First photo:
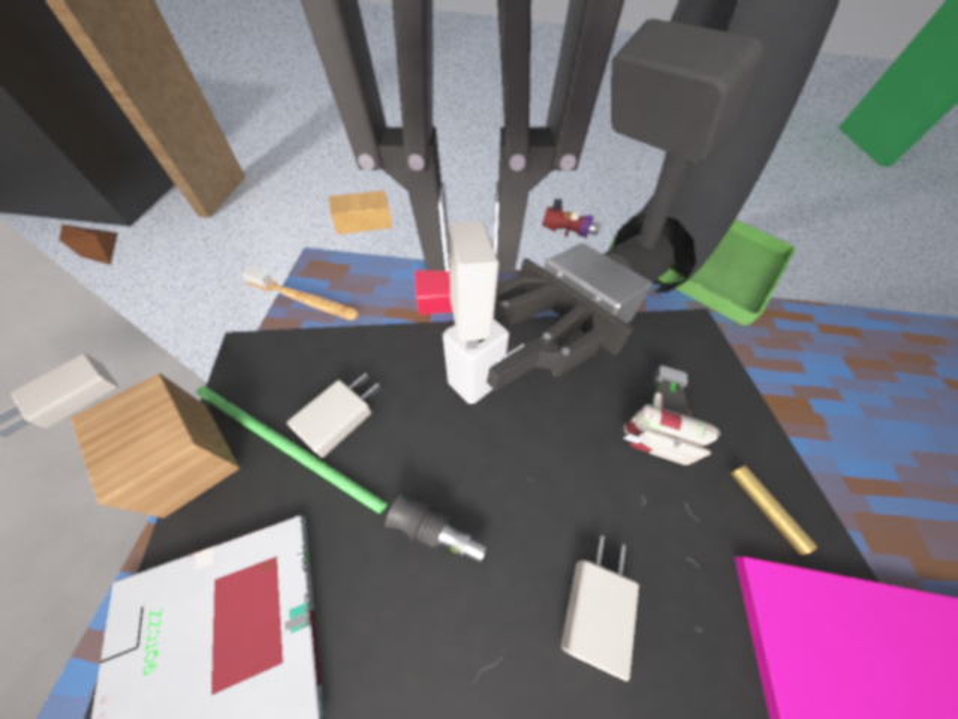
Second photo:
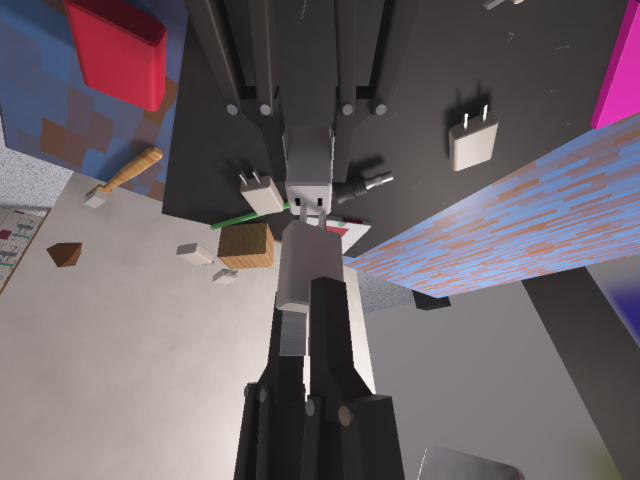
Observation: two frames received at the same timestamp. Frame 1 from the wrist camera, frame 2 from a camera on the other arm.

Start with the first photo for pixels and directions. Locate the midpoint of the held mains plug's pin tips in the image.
(469, 339)
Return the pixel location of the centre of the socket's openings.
(475, 331)
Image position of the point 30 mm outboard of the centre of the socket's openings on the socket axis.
(475, 290)
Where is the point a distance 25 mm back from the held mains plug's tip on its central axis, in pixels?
(470, 305)
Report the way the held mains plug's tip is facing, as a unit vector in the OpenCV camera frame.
[-0.04, 0.61, 0.79]
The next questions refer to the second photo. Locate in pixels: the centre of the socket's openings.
(308, 202)
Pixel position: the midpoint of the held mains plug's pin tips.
(313, 209)
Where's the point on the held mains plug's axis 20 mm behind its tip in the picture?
(312, 237)
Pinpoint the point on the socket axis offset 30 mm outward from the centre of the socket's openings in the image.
(307, 249)
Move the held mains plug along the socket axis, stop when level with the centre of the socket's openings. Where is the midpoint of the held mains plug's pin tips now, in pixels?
(313, 208)
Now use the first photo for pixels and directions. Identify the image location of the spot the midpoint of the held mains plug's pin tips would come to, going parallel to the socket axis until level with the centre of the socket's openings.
(469, 340)
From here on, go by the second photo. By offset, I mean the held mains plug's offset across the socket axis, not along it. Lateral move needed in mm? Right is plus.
-2.6 mm
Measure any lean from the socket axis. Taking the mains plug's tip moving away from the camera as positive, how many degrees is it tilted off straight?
2°
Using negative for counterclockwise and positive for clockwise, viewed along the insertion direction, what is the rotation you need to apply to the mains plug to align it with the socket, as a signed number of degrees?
-31°
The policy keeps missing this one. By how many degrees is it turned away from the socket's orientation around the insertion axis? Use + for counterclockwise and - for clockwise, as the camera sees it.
-31°
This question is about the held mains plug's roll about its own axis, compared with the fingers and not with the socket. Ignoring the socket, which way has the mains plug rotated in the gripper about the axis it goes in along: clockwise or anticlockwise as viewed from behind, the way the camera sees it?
anticlockwise
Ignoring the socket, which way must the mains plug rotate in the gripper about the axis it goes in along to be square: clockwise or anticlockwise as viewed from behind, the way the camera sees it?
clockwise
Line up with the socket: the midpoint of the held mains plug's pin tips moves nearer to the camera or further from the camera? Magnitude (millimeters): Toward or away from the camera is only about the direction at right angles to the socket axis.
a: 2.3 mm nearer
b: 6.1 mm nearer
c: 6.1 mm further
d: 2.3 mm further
b
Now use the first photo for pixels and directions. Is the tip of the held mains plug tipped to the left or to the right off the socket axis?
Left
